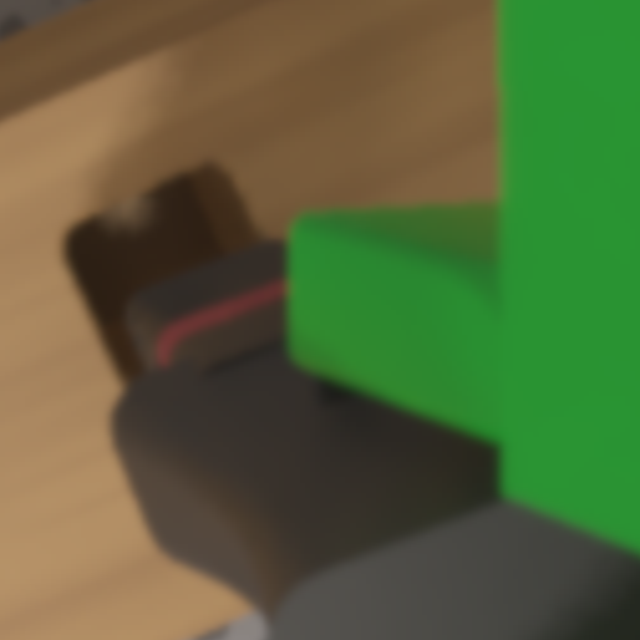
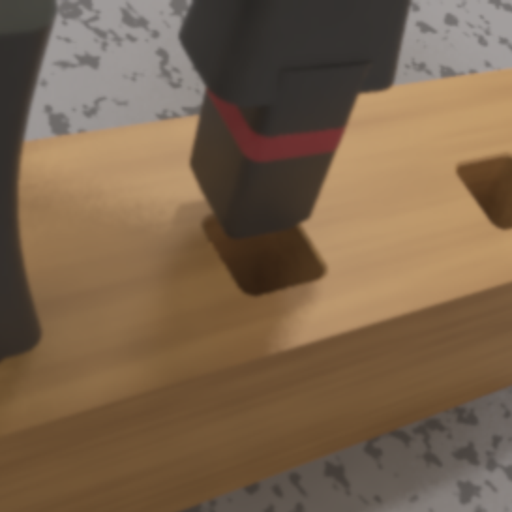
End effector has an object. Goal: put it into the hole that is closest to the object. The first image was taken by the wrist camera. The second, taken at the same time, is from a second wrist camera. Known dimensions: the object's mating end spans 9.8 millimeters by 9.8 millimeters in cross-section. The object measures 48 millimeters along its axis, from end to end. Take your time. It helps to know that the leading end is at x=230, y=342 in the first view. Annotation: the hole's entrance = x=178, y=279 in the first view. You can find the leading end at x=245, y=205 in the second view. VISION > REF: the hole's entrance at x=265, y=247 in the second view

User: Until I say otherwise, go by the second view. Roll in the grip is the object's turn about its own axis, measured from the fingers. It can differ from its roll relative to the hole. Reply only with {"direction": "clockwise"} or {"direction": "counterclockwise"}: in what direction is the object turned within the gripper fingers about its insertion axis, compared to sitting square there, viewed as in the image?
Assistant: {"direction": "counterclockwise"}

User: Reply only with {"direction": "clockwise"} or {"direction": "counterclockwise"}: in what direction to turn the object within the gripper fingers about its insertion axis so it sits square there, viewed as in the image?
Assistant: {"direction": "clockwise"}

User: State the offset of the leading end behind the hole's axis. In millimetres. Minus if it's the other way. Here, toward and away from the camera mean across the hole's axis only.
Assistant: 2

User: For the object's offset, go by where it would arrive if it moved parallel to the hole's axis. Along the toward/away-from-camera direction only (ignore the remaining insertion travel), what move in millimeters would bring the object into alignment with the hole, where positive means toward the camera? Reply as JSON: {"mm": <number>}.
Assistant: {"mm": 2}

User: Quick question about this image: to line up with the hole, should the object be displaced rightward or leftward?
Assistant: It should be displaced rightward.

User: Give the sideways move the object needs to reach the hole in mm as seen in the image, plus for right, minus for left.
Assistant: +3 mm

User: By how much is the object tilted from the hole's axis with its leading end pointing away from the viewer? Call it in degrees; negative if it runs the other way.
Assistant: 0.0
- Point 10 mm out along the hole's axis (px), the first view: x=219, y=316
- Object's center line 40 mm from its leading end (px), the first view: x=476, y=570
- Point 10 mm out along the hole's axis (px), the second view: x=292, y=171
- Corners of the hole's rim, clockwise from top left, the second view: x=198, y=218, x=283, y=201, x=330, y=275, x=246, y=297
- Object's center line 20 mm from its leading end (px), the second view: x=301, y=22
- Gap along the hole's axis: 2 mm
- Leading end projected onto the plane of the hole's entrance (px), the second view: x=241, y=221
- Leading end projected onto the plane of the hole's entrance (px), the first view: x=221, y=334
